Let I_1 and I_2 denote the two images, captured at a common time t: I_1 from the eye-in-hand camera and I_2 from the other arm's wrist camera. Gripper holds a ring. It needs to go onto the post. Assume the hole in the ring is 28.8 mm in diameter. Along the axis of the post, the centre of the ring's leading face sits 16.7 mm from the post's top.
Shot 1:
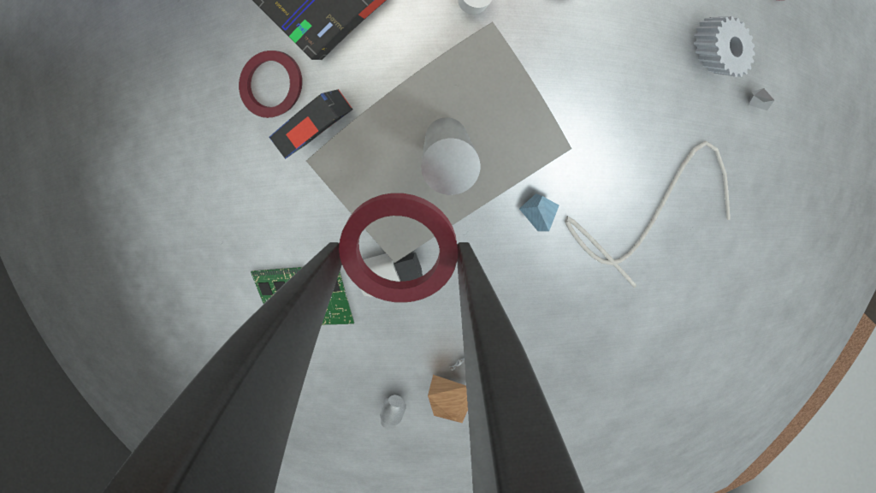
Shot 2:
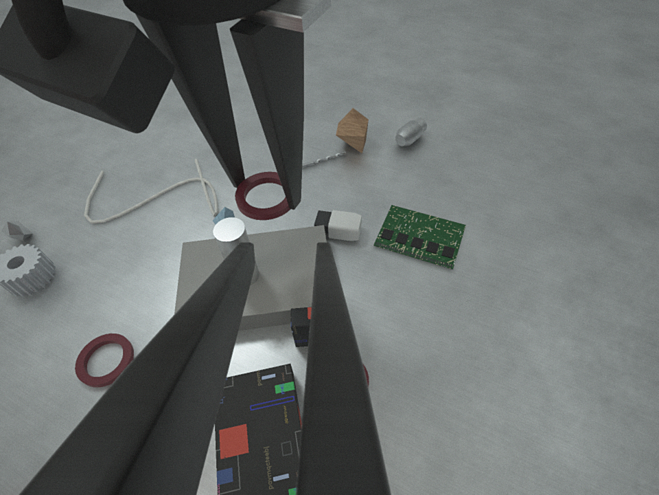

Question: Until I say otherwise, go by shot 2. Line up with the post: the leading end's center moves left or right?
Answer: left
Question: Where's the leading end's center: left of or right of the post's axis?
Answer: right
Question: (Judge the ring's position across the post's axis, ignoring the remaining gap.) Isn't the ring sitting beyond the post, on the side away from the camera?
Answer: Yes
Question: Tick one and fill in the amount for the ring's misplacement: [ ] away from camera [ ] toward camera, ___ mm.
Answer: Away from camera, 3.1 mm
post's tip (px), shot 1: (450, 167)
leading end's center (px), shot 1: (398, 247)
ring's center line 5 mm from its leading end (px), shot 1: (397, 254)
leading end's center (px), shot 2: (266, 197)
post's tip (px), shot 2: (229, 229)
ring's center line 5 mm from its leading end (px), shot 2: (265, 192)
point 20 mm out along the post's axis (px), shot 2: (221, 209)
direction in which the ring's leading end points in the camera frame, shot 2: [0.04, 0.61, 0.79]
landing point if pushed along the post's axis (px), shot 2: (270, 214)
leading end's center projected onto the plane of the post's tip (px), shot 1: (402, 227)
